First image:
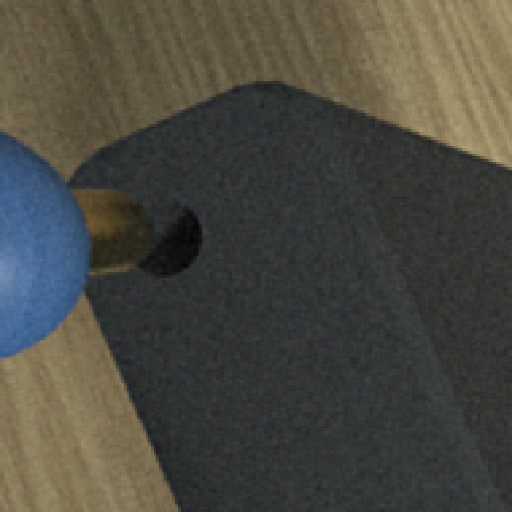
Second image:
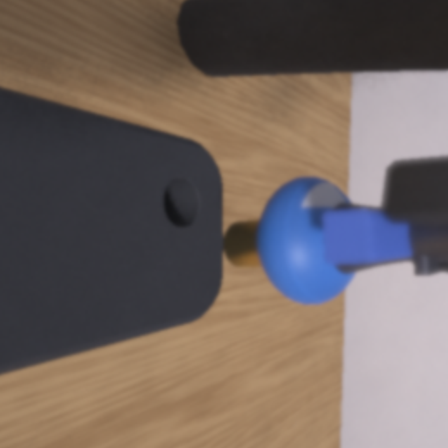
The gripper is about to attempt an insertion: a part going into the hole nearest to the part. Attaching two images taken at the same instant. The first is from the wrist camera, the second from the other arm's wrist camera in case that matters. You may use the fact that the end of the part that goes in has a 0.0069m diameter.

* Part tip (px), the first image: (114, 230)
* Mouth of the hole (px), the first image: (162, 237)
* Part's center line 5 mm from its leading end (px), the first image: (50, 233)
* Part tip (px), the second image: (239, 244)
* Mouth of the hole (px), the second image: (182, 202)
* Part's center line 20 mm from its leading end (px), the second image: (362, 237)
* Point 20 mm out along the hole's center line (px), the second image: (302, 201)
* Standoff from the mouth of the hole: 12 mm
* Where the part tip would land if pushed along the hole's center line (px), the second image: (166, 244)
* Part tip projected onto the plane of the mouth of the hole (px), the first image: (233, 241)

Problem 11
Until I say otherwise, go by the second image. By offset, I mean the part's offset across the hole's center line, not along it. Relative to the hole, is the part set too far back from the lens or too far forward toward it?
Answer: Too far forward toward the lens, 3 mm.

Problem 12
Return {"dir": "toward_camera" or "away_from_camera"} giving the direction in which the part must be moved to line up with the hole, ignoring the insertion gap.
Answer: {"dir": "away_from_camera"}

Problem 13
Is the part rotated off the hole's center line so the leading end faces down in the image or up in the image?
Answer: Down

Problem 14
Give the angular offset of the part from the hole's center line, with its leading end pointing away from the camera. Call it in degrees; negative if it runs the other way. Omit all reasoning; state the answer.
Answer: 8

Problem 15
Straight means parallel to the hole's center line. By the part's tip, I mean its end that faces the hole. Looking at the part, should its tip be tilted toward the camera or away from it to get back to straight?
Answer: toward
